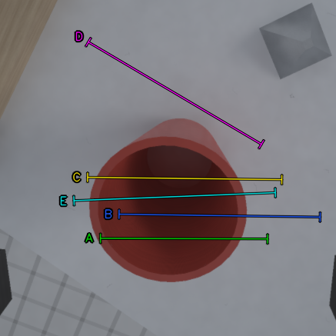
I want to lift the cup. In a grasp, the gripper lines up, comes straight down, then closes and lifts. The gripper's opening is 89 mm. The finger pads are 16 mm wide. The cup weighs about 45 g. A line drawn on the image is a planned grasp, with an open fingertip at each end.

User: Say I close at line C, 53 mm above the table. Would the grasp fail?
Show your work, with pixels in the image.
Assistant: Open fingertips: (87, 177) and (281, 179)
Way in: clear.
The fingers overlap it by 28 mm from their tips.
Width at the pads: 62 mm
Once gripped, the pads press on it head-on.
Weight: about 45 g
Center of mass: (175, 178), 6 mm horizontally from the middle of where it's gripped
The pads can hold that.
Answer: No
